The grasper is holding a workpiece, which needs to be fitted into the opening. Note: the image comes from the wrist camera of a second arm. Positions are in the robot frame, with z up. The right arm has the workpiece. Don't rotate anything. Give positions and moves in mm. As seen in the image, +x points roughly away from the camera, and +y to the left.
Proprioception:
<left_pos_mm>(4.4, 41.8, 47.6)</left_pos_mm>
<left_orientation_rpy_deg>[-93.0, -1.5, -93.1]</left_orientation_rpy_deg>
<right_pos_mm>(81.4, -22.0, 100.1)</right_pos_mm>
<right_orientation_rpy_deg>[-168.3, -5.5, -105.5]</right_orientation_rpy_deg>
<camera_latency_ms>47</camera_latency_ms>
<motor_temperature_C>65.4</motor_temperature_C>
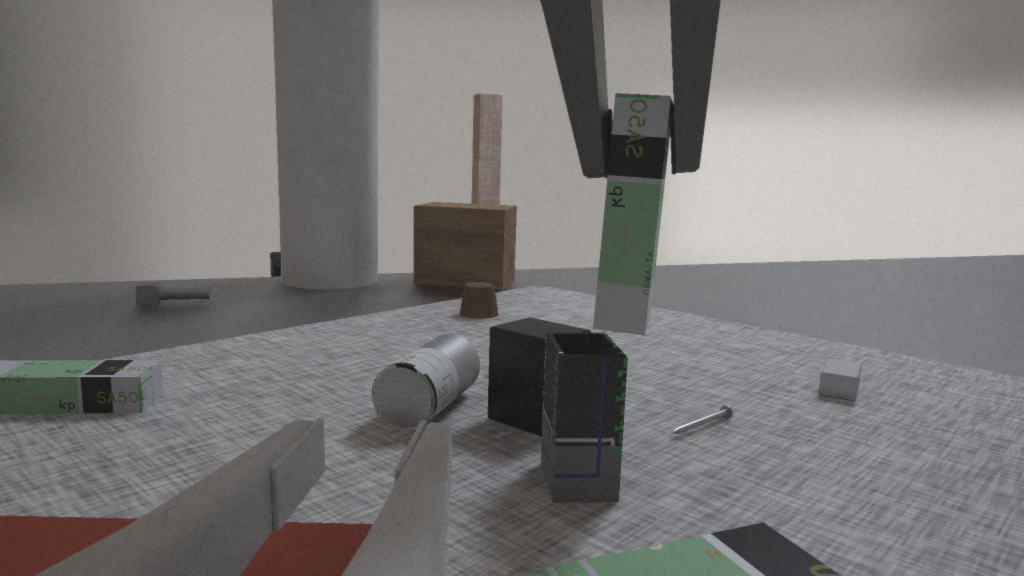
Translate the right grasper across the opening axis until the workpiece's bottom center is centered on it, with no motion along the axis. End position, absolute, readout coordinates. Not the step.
(90.4, -12.1, 100.1)
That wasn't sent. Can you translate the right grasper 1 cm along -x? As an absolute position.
(71.4, -22.0, 100.1)
